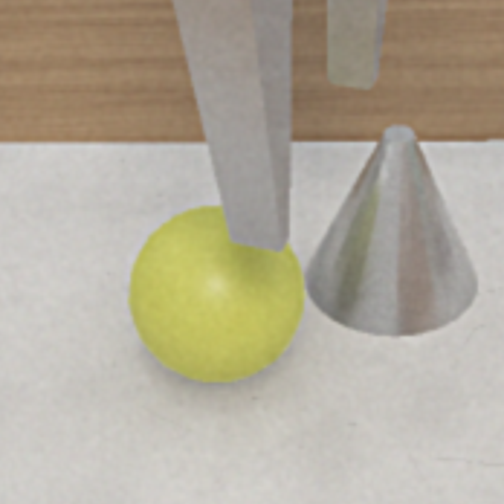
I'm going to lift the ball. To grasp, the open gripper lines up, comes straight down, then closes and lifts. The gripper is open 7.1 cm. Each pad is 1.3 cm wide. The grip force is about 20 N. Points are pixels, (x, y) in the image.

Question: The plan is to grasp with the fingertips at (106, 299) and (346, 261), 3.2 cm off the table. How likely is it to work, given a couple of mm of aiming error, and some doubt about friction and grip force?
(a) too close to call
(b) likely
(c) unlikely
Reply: b
